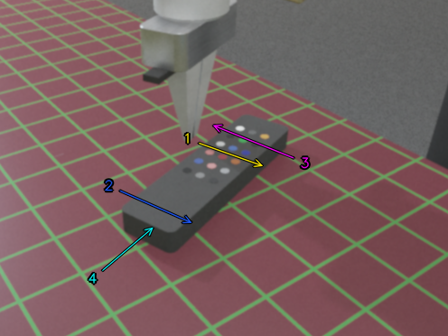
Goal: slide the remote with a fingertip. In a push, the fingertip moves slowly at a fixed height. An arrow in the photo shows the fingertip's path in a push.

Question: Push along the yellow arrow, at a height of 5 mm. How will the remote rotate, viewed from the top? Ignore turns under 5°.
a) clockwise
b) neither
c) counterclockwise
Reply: a
